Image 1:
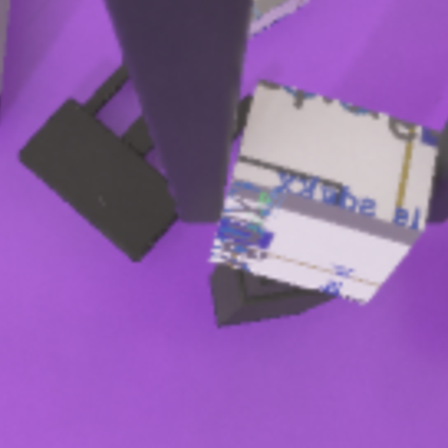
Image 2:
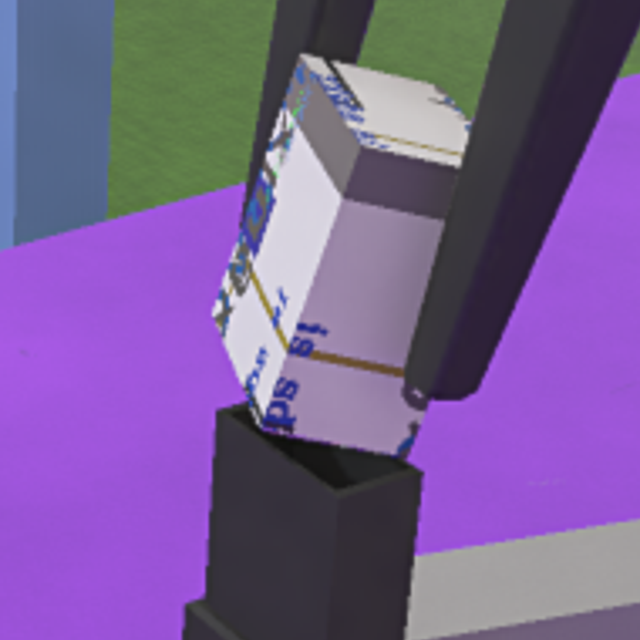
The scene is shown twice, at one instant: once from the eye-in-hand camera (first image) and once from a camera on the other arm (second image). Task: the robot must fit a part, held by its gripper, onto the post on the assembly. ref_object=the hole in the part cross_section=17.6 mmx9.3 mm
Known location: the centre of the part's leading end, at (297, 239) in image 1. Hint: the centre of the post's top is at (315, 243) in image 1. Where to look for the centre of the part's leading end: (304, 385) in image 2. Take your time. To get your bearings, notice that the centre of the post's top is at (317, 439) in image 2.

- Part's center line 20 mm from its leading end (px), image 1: (331, 171)
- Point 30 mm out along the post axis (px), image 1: (360, 204)
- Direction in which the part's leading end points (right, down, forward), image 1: [-0.05, 0.27, 0.96]
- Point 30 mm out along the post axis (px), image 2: (347, 98)
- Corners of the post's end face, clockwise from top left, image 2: (215, 409), (297, 386), (424, 471), (339, 498)
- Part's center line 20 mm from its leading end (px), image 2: (384, 167)
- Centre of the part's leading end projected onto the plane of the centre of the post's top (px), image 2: (301, 423)
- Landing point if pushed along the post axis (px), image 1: (294, 243)

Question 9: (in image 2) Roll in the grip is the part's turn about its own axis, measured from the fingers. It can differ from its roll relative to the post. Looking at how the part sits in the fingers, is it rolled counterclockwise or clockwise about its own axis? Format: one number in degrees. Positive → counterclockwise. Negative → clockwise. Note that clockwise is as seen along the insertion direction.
-15

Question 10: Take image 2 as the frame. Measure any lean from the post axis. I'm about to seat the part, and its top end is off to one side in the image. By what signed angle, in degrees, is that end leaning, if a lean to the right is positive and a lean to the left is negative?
14°

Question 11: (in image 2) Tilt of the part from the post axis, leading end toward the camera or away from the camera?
Toward

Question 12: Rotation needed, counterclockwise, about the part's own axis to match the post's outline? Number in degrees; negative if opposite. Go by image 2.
25

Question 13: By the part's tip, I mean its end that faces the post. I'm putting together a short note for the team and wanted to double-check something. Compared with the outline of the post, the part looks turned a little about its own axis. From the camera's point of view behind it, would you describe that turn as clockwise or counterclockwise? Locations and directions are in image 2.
Clockwise

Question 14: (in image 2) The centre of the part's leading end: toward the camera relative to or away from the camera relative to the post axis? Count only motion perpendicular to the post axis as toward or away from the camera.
Away

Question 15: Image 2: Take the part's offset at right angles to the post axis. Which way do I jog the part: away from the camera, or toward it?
toward
